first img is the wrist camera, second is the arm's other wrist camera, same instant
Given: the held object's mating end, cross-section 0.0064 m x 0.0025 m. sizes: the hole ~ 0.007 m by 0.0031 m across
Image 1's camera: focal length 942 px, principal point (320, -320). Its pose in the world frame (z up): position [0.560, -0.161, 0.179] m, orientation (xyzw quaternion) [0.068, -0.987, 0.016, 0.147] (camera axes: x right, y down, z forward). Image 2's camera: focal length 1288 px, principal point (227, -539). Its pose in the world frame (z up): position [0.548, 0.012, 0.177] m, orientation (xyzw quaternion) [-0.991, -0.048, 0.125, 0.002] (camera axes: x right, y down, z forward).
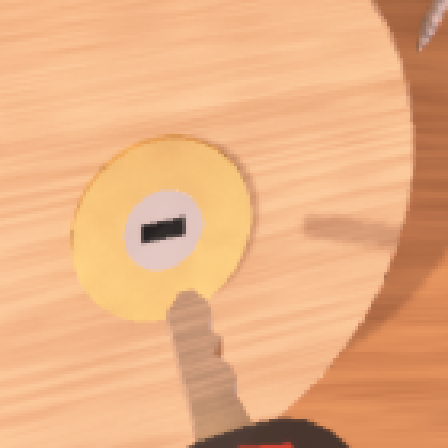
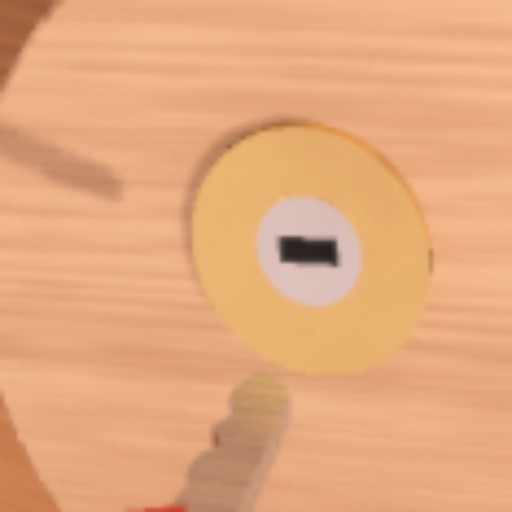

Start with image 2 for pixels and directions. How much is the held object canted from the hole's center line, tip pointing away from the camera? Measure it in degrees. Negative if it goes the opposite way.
4

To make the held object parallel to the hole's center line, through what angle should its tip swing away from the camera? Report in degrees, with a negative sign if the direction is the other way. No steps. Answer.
-4

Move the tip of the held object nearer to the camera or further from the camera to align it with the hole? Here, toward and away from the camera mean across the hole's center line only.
Nearer

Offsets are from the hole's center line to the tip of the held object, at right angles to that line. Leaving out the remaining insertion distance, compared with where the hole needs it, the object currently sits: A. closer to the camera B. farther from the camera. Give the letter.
B

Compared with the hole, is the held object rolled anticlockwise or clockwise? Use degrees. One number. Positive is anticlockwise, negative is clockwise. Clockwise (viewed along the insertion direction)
0

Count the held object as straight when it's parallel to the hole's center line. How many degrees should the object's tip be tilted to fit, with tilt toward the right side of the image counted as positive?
-5°
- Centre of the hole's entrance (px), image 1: (163, 229)
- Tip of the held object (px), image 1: (186, 299)
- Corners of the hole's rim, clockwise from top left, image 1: (140, 224), (185, 215), (186, 234), (141, 244)
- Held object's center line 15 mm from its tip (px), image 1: (211, 385)
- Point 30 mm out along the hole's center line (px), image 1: (195, 359)
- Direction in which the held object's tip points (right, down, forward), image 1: [-0.34, -0.09, 0.94]
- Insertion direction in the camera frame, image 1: [-0.29, 0.01, 0.96]
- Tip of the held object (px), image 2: (267, 385)
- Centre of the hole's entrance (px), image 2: (308, 250)
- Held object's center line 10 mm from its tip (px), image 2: (238, 446)
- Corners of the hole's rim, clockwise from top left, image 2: (277, 235), (337, 239), (339, 266), (279, 262)
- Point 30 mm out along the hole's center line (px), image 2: (247, 437)
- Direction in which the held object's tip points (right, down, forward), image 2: [0.30, 0.11, 0.95]
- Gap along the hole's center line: 20.5 mm
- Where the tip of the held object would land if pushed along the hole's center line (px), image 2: (306, 265)
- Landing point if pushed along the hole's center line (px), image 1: (165, 218)

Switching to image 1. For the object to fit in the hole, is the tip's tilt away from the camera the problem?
No

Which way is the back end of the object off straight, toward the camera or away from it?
Away from the camera, by 6°.

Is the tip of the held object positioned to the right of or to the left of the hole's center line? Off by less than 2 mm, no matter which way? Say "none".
none
